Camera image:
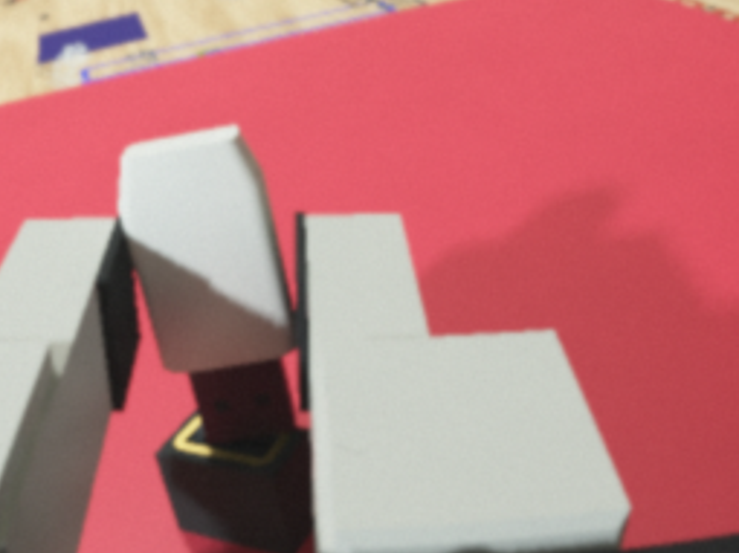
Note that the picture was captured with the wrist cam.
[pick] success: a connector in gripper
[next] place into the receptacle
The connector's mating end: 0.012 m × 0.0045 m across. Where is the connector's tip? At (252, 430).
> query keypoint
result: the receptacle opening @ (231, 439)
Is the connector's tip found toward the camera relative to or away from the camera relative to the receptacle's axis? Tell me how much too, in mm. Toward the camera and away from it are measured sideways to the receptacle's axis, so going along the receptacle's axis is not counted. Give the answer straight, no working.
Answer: 0.2 mm away

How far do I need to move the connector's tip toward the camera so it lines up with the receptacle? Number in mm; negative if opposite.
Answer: 0.2

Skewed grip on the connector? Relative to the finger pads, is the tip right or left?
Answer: Right

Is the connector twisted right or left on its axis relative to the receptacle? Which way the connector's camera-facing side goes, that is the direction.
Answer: Right

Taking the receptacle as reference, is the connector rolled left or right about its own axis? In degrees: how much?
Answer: 28° right

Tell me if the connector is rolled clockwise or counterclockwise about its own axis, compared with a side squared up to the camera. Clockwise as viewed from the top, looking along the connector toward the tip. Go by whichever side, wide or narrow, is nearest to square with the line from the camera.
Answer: Clockwise

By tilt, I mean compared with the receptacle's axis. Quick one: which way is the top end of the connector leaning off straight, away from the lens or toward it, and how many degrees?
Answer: Away from the lens, 6°
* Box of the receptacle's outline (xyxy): [181, 420, 282, 459]
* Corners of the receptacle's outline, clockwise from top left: (201, 420), (282, 435), (263, 459), (181, 442)
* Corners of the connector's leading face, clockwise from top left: (209, 428), (297, 414), (297, 432), (207, 446)
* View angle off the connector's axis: 60°
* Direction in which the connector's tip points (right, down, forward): [0.20, 0.96, 0.20]

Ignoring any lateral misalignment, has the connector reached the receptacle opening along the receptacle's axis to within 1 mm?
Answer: Yes
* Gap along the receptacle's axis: 0.5 mm
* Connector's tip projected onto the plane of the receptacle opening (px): (253, 433)
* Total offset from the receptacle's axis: 3.0 mm
